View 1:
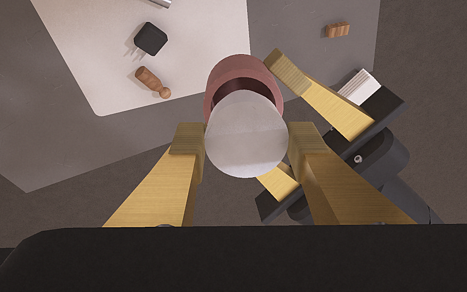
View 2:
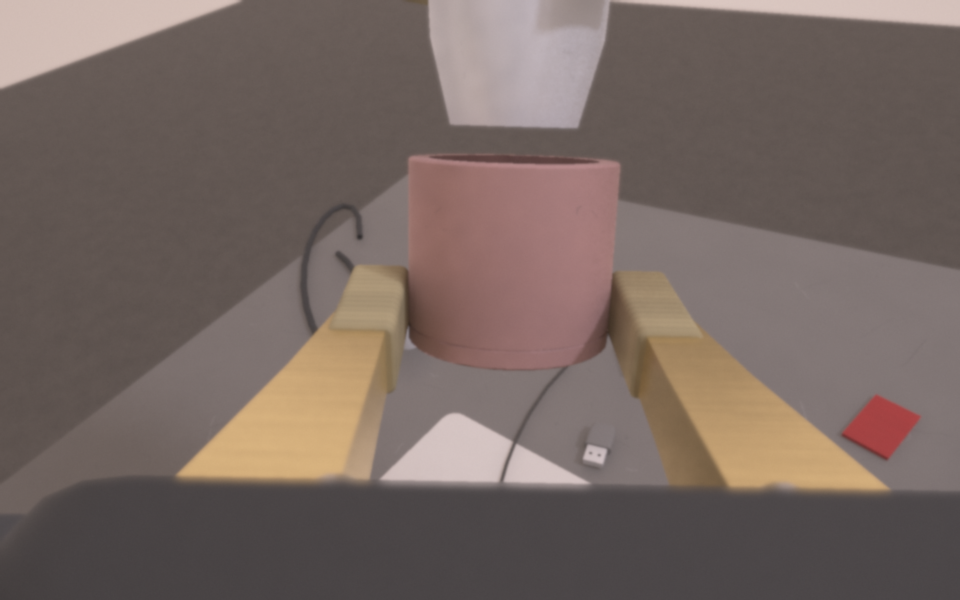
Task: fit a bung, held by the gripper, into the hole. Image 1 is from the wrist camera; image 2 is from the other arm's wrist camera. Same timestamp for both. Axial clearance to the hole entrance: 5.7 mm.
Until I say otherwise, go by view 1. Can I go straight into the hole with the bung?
Yes. It's lined up and straight, so slide it straight in.
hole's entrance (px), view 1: [243, 109]
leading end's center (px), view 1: [243, 113]
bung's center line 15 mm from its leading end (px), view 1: [244, 127]
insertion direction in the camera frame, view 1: [-0.02, -0.45, 0.89]
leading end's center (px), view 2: [513, 126]
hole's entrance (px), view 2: [513, 159]
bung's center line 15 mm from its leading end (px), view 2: [517, 35]
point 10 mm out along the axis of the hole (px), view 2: [515, 100]
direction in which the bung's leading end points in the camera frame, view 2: [-0.03, 0.97, 0.25]
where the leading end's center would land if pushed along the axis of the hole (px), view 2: [512, 158]
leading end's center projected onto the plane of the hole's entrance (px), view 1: [242, 109]
